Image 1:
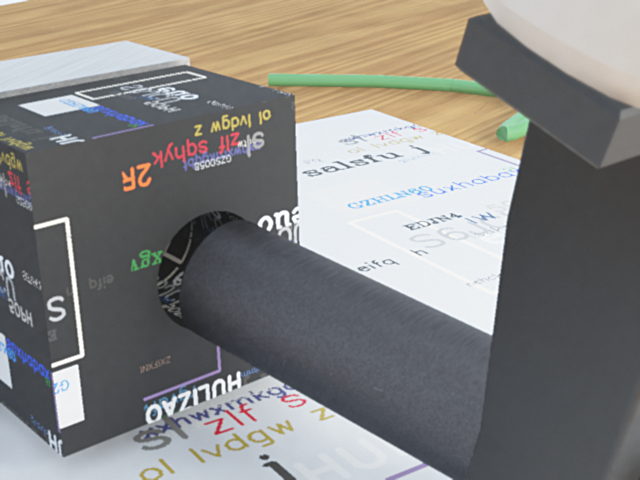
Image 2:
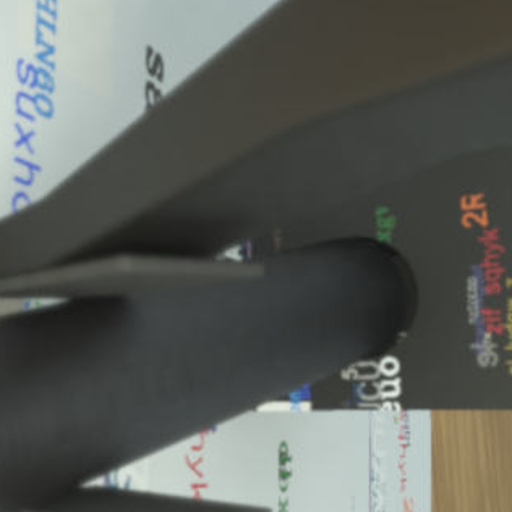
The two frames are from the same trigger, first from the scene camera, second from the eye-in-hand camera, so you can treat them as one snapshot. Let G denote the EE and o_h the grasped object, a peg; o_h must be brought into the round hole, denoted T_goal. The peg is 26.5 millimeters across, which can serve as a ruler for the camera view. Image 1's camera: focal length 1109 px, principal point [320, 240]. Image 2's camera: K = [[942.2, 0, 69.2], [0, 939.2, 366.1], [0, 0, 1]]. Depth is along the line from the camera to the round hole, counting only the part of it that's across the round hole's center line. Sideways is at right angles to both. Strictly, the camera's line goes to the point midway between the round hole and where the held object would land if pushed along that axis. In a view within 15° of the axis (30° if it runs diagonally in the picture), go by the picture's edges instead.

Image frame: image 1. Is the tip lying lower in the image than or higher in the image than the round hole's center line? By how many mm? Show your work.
Tip at [218, 274], round hole at [211, 271]
Gap along the axis ≈ 2.8 mm
Pushed straight in, it lands at [211, 271]
Its miss has a component of 0.1 px toward the top of the picture
Scale that way ≈ 4.66 px/mm
Offset = 0.1 / 4.66 = 0.0 mm
So: 0.0 mm

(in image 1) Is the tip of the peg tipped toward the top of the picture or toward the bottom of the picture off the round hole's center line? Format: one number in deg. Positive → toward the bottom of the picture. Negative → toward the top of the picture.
0

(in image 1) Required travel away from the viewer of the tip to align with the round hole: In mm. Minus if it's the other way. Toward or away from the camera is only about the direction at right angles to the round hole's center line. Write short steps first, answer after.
Image 1: tip at [218, 274], round hole at [211, 271]
Image 2: tip at [350, 298], round hole at [354, 298]
Let g be the gap along the axis, d the offset away from image 1's camera, and s the offset downward in image 1
s ≈ 0.0 mm
In image 1 it looks 1.7 mm out along the axis: 0.63 g + 0.78 d = 1.7
In image 2 it looks 0.0 mm across the axis (down is positive): 0.89 d - 0.45 s = 0.0
Solving: g = 2.7 mm, d = 0.0 mm
So: 0.0

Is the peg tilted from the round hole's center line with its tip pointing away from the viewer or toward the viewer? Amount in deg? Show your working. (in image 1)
Tip at [218, 274]
50 mm back along its center line: [407, 372]
If it were straight, that would be at [375, 354]
The difference has a component of 41.4 px away from the viewer
At about 3.55 px/mm, that's 41.4 / 3.55 = 11.7 mm
Its tail end leans asin(11.7 / 50) = 14° that way, so its tip points toward the viewer
So: 14° toward

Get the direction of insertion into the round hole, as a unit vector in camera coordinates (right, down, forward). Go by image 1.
[-0.63, -0.27, 0.73]

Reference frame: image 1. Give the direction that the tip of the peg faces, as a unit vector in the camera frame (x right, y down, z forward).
[-0.76, -0.35, 0.55]

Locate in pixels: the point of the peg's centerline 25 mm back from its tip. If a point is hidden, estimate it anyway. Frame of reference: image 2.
[291, 317]

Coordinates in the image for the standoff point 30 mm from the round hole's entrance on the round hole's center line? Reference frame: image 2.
[303, 292]

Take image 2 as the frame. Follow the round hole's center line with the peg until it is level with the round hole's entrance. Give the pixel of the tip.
[355, 298]

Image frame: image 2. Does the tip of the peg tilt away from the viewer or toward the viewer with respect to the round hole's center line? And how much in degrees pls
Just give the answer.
6° toward
